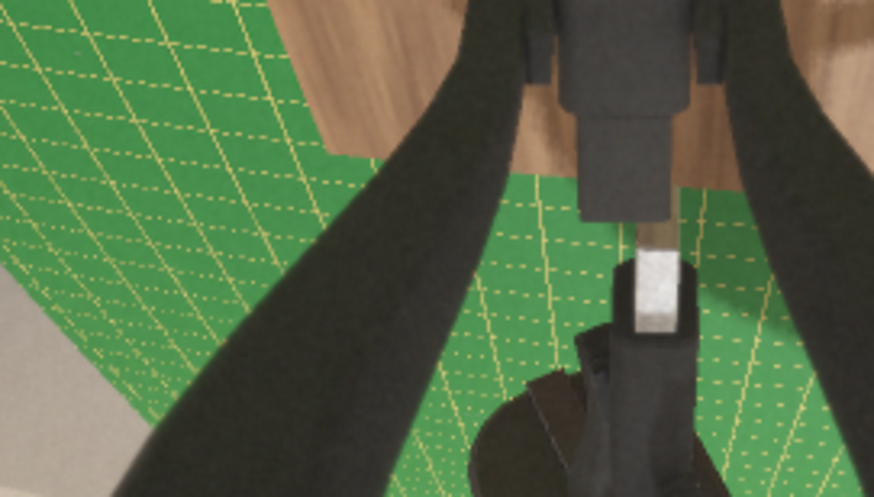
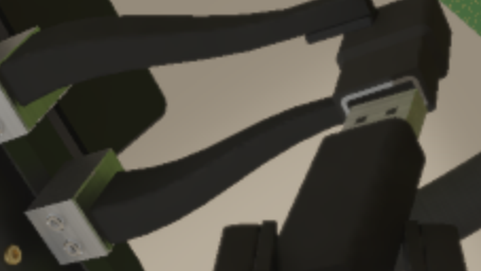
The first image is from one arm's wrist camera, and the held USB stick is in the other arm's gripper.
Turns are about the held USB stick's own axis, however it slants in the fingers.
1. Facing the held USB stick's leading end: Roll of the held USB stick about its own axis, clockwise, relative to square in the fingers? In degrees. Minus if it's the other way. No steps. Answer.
26

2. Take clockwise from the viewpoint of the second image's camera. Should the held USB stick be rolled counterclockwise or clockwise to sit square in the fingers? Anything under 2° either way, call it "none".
clockwise

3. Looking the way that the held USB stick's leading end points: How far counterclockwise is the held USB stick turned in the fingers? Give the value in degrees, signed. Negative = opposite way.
26
